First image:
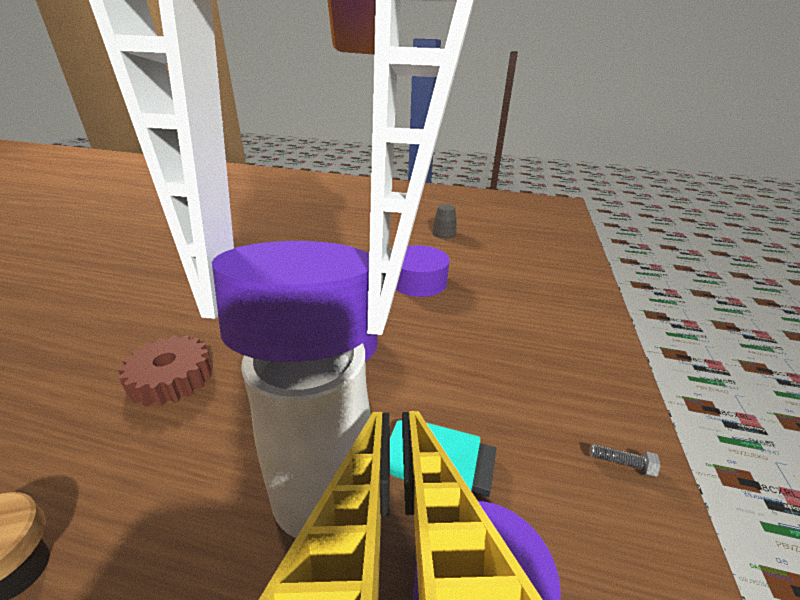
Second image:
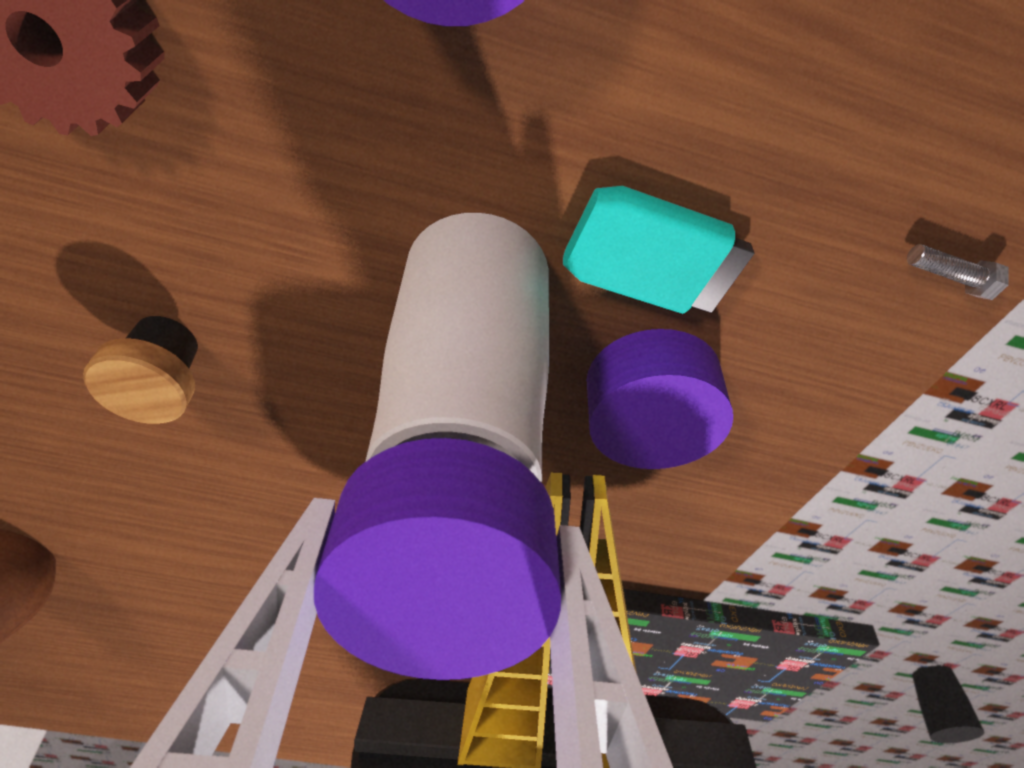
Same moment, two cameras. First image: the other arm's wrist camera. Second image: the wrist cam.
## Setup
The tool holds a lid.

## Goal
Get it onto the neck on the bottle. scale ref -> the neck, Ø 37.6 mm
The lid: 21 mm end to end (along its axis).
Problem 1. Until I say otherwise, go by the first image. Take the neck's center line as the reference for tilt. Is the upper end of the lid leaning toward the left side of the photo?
No
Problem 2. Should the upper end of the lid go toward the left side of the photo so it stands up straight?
Yes
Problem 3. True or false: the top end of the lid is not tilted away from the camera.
False
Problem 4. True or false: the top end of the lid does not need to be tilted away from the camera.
True
